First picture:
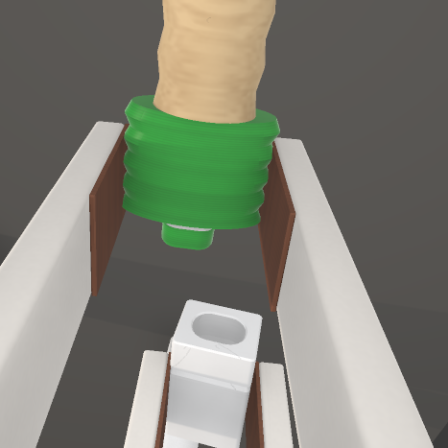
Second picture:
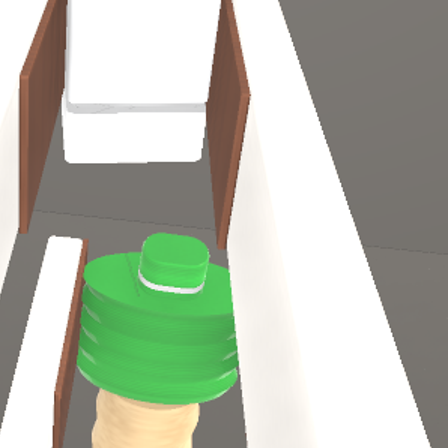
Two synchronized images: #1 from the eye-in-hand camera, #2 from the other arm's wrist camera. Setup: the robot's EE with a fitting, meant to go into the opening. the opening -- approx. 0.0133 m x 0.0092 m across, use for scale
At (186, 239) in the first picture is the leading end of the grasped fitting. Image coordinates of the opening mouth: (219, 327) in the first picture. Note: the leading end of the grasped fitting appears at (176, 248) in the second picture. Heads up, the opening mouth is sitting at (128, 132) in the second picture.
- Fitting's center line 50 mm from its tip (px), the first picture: (218, 9)
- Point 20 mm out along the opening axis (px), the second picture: (119, 231)
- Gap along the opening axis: 24.0 mm
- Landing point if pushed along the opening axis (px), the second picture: (191, 133)
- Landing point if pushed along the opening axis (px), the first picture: (179, 319)
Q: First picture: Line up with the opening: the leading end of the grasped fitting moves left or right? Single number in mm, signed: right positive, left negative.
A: 10.0
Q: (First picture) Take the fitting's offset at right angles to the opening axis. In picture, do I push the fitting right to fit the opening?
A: Yes
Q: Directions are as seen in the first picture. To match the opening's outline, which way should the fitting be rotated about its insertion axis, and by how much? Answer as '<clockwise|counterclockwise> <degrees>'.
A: clockwise 11
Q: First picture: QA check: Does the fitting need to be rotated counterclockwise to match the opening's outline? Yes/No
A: No
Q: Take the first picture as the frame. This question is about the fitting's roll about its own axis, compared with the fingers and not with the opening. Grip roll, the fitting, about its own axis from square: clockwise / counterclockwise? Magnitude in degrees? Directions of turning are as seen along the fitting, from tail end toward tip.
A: 0°
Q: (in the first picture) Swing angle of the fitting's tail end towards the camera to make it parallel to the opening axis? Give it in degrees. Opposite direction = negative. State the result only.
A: 0
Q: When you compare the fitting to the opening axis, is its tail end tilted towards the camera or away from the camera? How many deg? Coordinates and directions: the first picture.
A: 0°
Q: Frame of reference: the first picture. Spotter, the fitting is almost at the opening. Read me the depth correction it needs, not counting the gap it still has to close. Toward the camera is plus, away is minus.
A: +1.1 mm
